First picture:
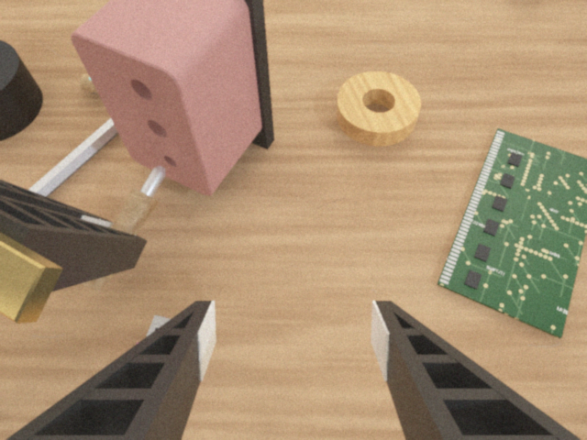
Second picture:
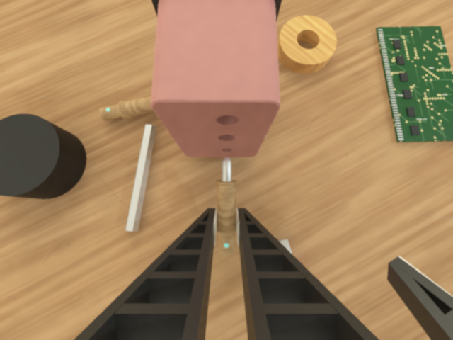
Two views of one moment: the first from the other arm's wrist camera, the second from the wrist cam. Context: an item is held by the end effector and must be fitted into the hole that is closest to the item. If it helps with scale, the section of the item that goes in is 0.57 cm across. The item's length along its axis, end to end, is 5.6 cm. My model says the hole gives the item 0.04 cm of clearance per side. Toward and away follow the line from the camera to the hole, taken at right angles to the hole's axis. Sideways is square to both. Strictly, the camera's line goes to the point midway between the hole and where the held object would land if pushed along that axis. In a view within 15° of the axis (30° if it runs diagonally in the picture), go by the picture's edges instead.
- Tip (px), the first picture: x=162, y=167
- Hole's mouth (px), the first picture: x=170, y=161
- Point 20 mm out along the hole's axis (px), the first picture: x=140, y=196
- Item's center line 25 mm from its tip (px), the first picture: x=131, y=219
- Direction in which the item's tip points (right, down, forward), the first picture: [0.46, -0.87, 0.16]
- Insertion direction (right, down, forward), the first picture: [0.48, -0.76, 0.43]
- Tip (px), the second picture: x=226, y=157
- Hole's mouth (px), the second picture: x=227, y=149
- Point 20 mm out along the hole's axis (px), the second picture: x=227, y=184
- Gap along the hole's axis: 5 mm
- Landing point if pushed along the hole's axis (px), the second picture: x=226, y=149
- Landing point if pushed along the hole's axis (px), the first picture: x=169, y=159
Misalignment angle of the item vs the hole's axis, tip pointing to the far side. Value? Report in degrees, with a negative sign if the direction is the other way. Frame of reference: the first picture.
-14.2
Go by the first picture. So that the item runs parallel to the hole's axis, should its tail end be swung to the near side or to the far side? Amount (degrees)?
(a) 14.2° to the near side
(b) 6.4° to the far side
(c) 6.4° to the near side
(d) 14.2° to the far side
a
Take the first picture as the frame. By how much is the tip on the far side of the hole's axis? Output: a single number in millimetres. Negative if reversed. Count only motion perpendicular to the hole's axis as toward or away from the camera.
-1
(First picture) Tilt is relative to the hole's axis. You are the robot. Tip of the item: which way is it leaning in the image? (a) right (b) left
b
